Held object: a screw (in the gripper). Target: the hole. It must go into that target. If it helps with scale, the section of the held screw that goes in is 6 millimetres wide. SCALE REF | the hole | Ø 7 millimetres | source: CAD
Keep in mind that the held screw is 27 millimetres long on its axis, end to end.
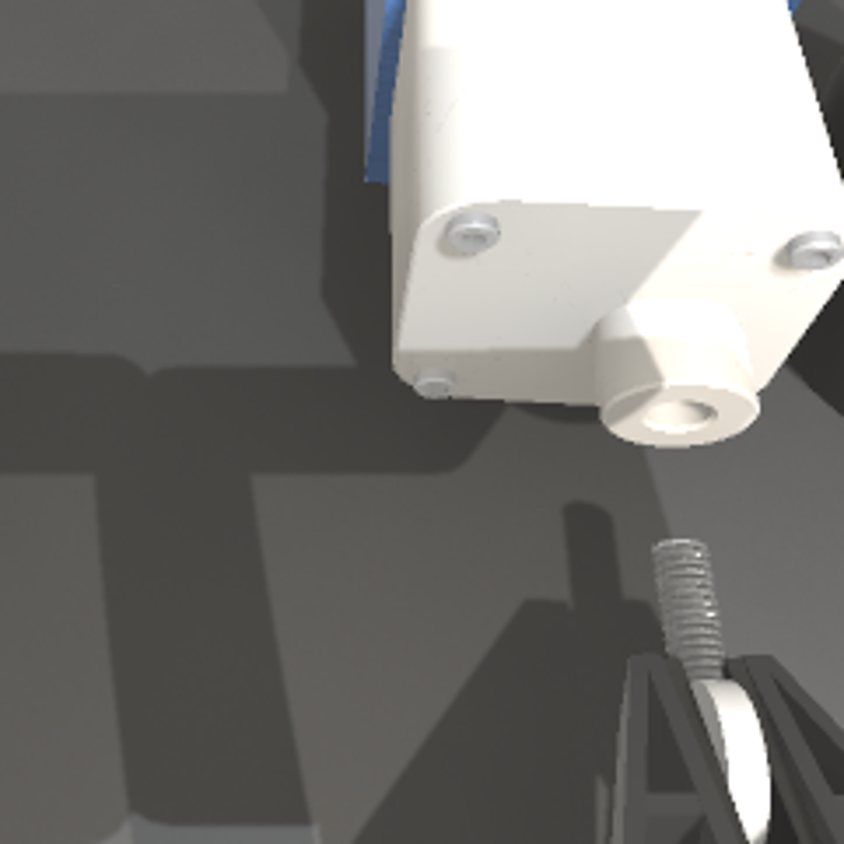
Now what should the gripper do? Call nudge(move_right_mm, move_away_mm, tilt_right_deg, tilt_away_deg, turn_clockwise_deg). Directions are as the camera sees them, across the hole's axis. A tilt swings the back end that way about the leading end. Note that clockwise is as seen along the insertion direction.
nudge(2.3, -8.0, 0, 0, 0)
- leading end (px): (679, 547)
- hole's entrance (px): (679, 417)
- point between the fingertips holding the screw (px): (694, 688)
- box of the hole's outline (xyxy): [646, 403, 713, 430]
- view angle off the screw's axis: 72°
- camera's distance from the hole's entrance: 14.2 cm
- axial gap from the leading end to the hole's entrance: 10.8 mm
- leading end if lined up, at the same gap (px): (697, 519)
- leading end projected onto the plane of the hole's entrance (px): (662, 448)
